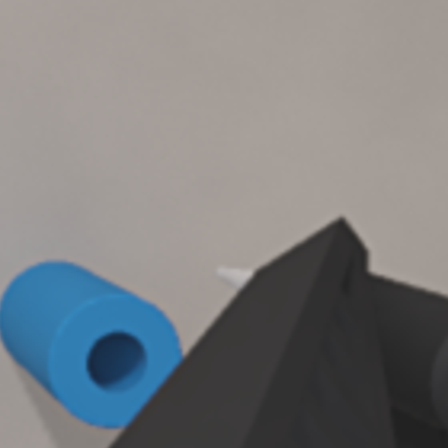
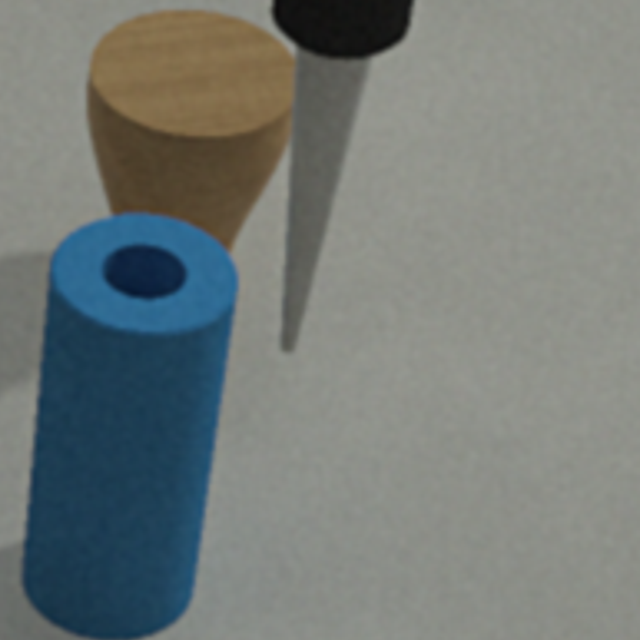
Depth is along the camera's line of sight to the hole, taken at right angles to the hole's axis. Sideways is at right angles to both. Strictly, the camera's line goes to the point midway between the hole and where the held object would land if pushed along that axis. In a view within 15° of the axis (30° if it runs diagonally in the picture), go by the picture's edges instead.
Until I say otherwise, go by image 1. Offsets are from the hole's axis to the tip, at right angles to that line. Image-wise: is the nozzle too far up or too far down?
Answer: Too far up
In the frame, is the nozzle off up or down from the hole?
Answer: up
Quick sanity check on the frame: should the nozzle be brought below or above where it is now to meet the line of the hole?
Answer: Below
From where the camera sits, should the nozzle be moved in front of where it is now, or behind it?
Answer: in front
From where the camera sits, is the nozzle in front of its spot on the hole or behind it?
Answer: behind
